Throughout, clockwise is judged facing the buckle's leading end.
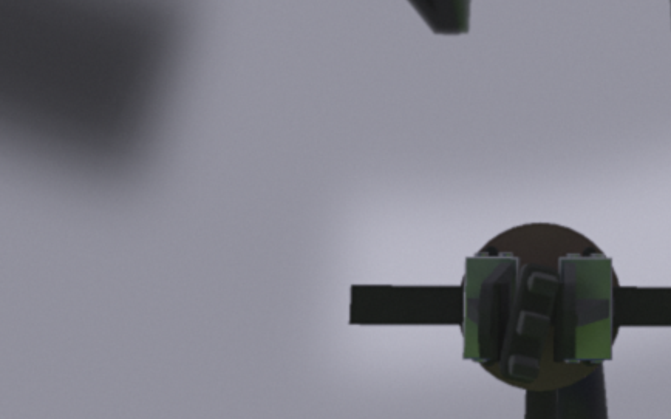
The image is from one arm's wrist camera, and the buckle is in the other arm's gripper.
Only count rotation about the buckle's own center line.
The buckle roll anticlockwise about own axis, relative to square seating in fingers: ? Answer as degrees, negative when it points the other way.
-13
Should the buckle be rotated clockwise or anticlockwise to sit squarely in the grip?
Anticlockwise
